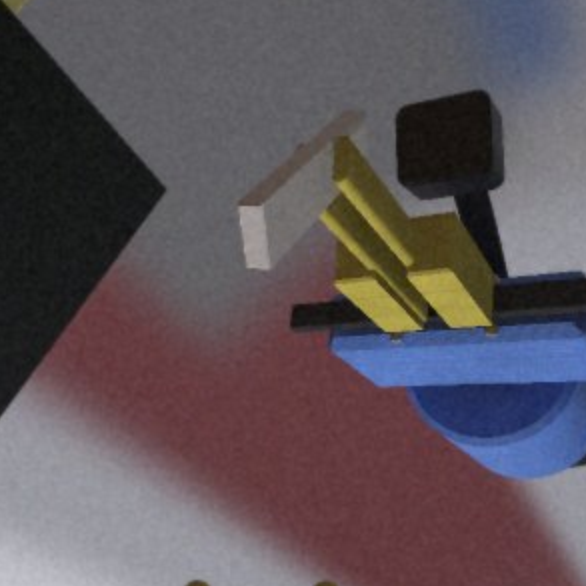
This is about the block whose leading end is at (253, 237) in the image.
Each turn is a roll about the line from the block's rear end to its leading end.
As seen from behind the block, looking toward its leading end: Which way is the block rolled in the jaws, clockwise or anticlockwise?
anticlockwise
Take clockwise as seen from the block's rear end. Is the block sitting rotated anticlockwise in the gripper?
yes
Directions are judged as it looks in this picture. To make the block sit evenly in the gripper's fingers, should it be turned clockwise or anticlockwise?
anticlockwise
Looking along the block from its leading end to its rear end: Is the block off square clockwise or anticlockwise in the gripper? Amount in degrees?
clockwise, 12°
